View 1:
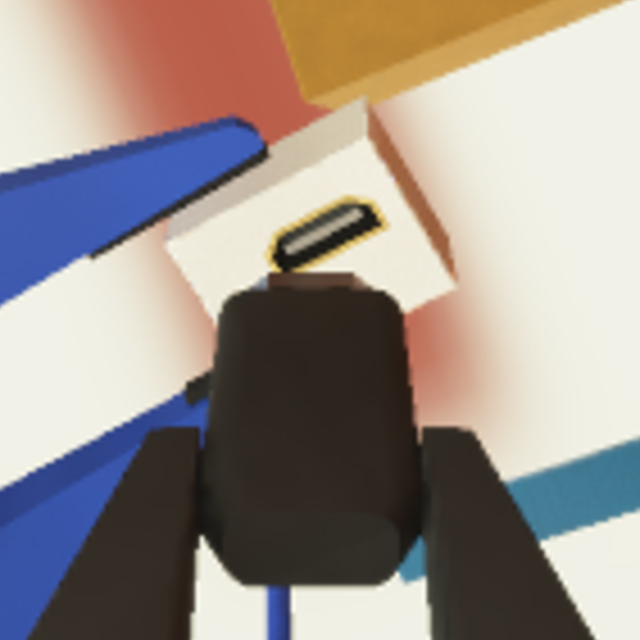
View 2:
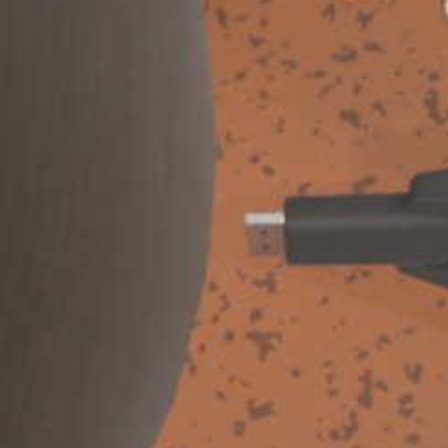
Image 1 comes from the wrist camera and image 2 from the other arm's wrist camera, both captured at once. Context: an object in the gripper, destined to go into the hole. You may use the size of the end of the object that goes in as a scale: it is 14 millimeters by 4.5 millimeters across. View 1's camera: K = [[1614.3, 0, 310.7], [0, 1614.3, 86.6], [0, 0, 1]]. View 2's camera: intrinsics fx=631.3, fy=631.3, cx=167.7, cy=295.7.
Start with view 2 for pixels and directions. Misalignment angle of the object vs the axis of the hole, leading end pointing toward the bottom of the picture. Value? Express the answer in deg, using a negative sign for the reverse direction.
0.0
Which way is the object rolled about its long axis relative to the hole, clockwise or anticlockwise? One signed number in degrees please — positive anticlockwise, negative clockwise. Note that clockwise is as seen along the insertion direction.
-29.7
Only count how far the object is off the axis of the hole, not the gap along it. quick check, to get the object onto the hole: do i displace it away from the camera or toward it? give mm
toward the camera, 1.4 mm
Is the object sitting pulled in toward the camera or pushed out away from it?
Pushed out away from the camera, 1.4 mm.
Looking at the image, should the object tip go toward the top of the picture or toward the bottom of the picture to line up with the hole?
Down
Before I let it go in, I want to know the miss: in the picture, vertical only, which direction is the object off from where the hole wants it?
Up
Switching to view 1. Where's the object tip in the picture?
(311, 290)
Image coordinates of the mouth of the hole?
(322, 234)
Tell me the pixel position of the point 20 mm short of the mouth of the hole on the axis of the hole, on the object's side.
(323, 304)
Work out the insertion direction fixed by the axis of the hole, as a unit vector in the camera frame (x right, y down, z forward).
[0.00, -0.33, 0.95]
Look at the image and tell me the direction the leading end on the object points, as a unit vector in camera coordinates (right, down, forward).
[0.00, -0.33, 0.95]
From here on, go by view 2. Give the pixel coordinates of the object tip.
(247, 233)
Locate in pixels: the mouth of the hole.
(145, 253)
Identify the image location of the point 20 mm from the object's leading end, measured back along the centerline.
(332, 231)
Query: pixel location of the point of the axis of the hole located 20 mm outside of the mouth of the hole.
(224, 252)
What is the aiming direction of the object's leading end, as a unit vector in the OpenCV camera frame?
[-0.97, 0.00, 0.23]
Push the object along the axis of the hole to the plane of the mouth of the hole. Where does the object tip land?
(147, 235)
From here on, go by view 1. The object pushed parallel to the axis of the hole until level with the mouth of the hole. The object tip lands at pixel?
(311, 201)
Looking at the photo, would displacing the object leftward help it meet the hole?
No
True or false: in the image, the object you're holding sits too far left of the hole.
True
